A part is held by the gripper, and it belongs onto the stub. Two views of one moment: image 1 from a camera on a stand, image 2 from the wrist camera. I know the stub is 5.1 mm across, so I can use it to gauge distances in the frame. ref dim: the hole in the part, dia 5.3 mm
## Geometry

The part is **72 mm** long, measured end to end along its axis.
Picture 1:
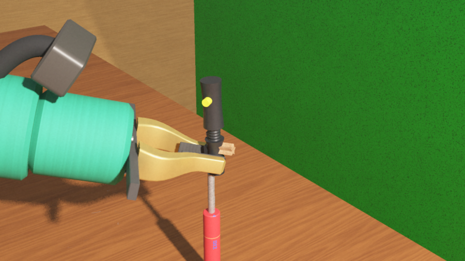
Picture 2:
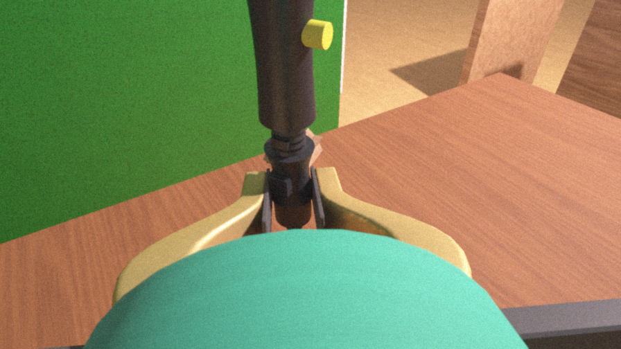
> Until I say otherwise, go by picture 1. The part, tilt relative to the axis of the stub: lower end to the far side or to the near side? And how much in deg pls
0 deg
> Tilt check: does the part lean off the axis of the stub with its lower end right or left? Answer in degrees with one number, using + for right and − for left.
3
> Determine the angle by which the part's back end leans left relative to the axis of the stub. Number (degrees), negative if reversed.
3
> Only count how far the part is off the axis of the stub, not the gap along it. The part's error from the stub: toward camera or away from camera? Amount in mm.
Away from camera, 0.7 mm.
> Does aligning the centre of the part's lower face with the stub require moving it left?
yes
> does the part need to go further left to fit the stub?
yes
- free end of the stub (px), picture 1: (210, 173)
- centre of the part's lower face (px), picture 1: (216, 172)
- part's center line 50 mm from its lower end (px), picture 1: (212, 109)
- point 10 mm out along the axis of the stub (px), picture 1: (210, 161)
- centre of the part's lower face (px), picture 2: (293, 215)
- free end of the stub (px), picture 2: (294, 225)
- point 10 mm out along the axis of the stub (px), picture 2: (293, 202)
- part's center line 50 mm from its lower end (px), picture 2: (284, 68)
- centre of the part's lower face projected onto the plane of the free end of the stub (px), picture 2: (293, 216)
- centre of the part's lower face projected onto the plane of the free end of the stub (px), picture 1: (216, 172)
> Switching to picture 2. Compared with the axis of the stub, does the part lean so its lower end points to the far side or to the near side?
far side
